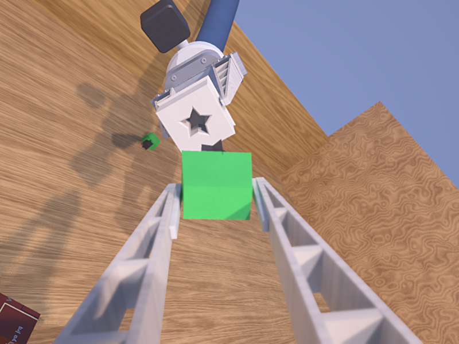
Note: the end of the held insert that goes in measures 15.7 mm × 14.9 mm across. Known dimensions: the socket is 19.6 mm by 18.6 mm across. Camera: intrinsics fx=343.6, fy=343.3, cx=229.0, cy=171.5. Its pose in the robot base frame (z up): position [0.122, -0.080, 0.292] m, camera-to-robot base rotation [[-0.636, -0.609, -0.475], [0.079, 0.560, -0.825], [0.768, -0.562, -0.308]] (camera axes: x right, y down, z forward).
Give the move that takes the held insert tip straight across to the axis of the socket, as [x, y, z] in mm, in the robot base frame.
[5.7, 0.1, -8.9]
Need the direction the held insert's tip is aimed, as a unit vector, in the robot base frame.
[-0.19, -0.97, -0.13]
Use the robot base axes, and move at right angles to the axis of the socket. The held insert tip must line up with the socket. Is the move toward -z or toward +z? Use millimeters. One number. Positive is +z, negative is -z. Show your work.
Move to the right ≈ -10.5 mm, along [-0.67, 0.02, 0.74]
Move further from the camera ≈ 1.8 mm, along [-0.73, 0.19, -0.66]
z: -10.5 × 0.74 + 1.8 × -0.66 = -9.0 mm
Answer: -9.0
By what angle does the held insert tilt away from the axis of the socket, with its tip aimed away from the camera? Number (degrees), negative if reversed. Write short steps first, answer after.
Tip at x=215, y=153
50 mm back along its center line: x=217, y=198
If it were straight, that would be at x=219, y=203
The difference has a component of 5.0 px nearer to the camera
At about 2.54 px/mm, that's 5.0 / 2.54 = 2.0 mm
Its back end leans asin(2.0 / 50) = 2° that way, so its tip points further from the camera
Answer: +2
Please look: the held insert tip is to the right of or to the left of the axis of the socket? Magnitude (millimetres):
10.5 mm right
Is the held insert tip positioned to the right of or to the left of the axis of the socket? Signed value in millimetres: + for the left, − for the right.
-10.5
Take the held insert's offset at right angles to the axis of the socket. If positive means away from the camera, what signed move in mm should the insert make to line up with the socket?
+1.8 mm
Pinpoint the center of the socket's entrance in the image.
x=196, y=123
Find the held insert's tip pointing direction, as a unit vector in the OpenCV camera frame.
[-0.05, -0.36, 0.93]
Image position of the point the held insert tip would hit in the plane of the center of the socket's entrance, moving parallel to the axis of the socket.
x=212, y=121
